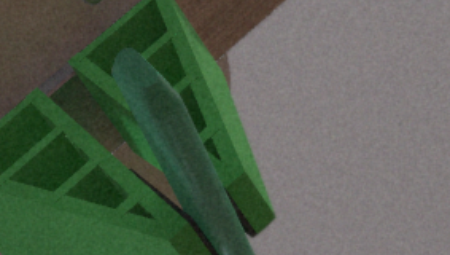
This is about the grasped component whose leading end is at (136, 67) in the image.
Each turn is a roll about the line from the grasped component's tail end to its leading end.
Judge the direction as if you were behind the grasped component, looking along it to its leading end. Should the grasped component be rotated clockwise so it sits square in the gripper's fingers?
Yes
